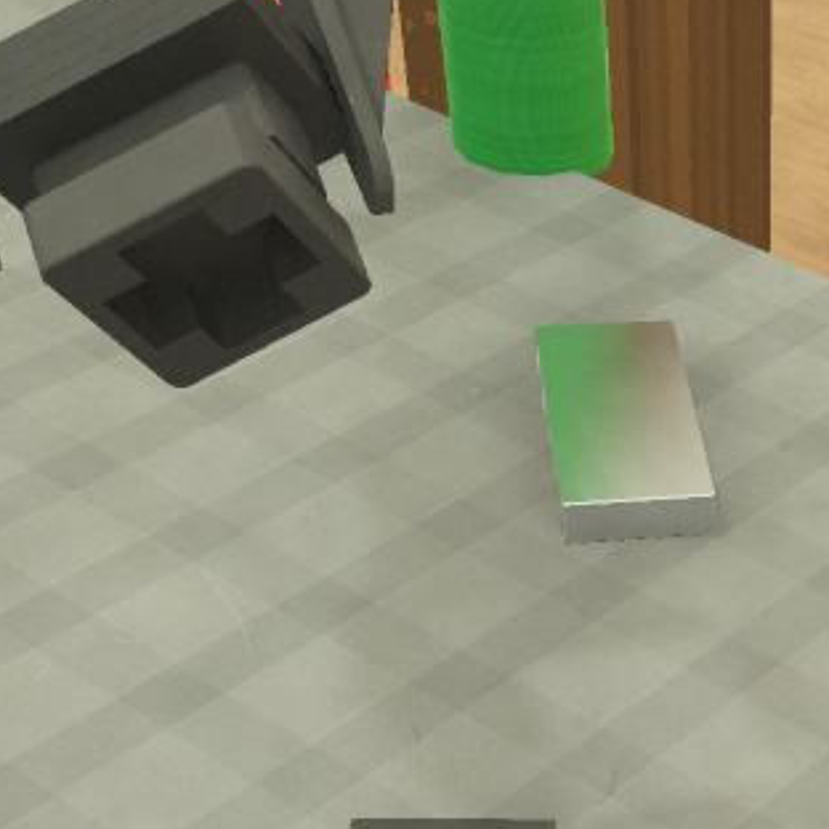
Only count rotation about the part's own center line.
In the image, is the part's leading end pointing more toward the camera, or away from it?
toward
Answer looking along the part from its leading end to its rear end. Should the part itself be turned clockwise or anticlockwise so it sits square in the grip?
clockwise
